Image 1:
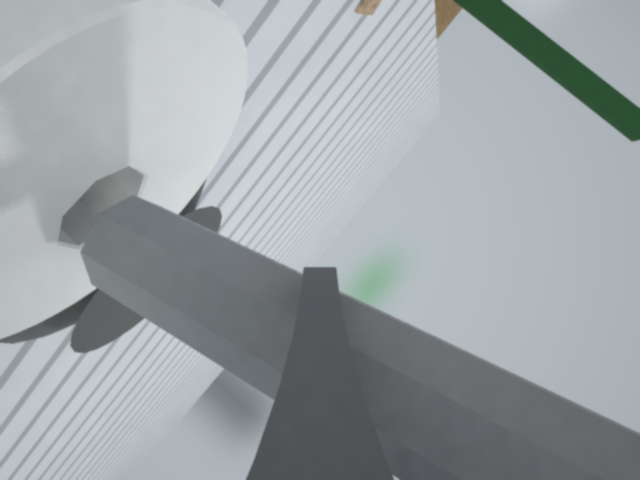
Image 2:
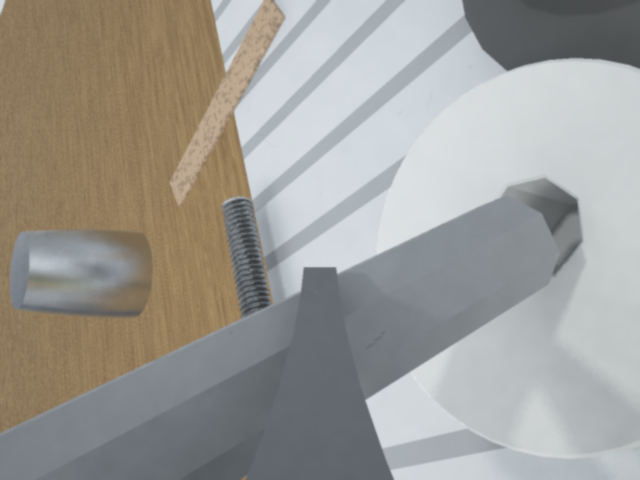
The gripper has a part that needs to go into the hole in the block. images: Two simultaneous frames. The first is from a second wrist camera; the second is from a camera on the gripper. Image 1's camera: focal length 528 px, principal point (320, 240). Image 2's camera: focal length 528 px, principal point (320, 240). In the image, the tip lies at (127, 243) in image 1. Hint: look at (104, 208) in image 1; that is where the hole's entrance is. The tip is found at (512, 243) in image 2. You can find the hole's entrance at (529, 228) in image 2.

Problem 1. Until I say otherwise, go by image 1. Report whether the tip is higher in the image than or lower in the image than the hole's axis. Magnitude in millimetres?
Lower, 2.3 mm

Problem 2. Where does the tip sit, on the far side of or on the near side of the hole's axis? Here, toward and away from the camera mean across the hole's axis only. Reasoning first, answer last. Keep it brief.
Image 1: tip at (127, 243), hole at (104, 208)
Image 2: tip at (512, 243), hole at (529, 228)
Let g be the gap along the axis, d the offset away from image 1's camera, and s the offset downward in image 1
s ≈ 2.3 mm
In image 1 it looks 8.6 mm out along the axis: 0.91 g + 0.42 d = 8.6
In image 2 it looks 4.1 mm across the axis (down is positive): -0.99 d - 0.17 s = 4.1
Solving: g = 11.5 mm, d = -4.5 mm
Answer: Near side

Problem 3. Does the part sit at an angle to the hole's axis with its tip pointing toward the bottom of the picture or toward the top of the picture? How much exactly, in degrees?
Down, 10 degrees

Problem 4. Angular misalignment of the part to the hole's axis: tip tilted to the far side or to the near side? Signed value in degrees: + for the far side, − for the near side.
26

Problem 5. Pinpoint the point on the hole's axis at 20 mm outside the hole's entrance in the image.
(166, 265)

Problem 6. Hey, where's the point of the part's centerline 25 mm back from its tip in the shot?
(207, 287)

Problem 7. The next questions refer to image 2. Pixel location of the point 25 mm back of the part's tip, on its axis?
(432, 287)

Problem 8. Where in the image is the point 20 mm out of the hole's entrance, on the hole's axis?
(484, 219)

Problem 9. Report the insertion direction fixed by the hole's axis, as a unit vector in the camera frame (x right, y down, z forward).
[0.75, 0.08, 0.66]

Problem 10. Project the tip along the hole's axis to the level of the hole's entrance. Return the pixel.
(537, 247)

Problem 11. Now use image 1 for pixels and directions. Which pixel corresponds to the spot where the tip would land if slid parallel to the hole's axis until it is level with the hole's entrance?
(90, 209)

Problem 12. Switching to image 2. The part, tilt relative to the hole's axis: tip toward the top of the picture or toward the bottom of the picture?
Up

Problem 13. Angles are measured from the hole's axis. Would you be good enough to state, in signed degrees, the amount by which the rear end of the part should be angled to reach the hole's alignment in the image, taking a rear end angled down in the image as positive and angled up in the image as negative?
-27°
